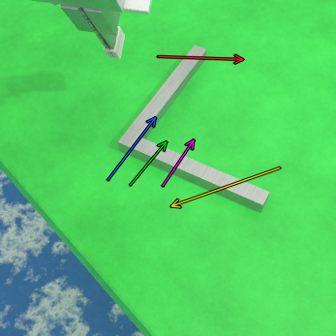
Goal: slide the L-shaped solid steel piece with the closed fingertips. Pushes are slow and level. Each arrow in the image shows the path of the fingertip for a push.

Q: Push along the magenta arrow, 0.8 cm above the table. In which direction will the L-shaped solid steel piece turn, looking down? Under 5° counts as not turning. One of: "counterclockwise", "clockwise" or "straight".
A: counterclockwise
